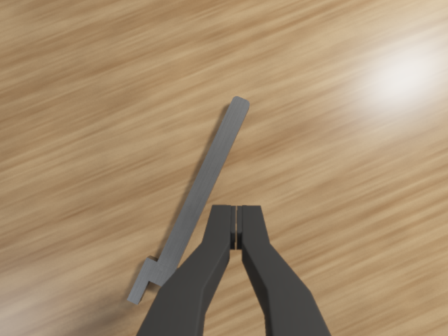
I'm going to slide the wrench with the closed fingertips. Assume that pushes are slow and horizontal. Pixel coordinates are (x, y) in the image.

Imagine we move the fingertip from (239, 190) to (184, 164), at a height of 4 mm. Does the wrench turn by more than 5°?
Yes.
